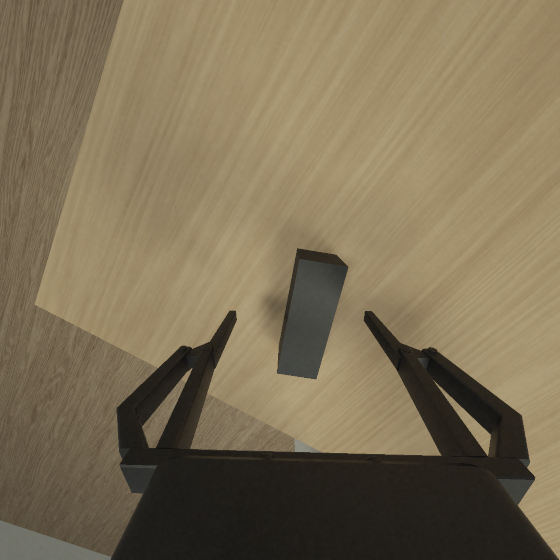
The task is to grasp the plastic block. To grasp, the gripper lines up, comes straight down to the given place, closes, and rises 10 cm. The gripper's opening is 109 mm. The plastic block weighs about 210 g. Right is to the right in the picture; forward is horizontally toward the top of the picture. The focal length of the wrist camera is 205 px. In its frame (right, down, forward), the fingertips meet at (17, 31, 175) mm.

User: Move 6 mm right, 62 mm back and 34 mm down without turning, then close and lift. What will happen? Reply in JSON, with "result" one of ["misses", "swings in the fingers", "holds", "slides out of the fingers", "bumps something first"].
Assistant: {"result": "holds"}

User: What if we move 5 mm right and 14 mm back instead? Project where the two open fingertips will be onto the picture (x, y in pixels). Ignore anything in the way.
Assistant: (243, 329) and (368, 330)

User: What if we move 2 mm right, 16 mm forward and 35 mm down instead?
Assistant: (245, 284) and (356, 283)
